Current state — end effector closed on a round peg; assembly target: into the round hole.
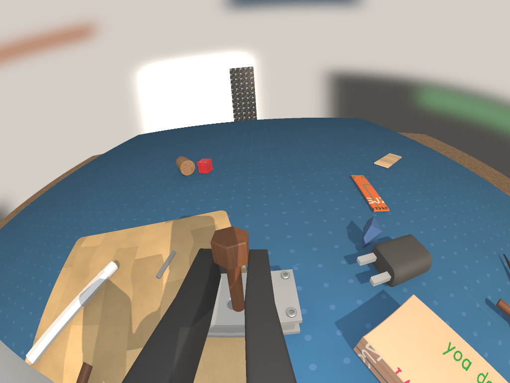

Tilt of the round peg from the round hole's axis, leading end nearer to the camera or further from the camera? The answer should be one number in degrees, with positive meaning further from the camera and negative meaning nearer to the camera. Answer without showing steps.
-5
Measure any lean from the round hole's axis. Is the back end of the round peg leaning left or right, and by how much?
Right, 4°
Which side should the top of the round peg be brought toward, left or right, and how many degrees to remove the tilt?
Left, 4°
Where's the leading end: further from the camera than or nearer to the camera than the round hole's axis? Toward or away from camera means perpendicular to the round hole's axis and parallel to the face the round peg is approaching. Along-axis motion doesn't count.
Nearer
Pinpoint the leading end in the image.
(238, 306)
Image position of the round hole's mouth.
(233, 303)
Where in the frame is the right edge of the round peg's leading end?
(244, 305)
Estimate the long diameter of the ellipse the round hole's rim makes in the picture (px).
13 px
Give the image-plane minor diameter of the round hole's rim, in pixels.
10 px
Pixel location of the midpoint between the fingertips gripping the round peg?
(234, 264)
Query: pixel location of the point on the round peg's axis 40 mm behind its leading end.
(231, 250)
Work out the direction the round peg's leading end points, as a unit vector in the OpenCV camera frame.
[0.02, 0.93, 0.37]
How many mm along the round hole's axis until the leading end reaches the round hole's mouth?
10 mm
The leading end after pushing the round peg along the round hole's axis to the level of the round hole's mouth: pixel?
(240, 315)
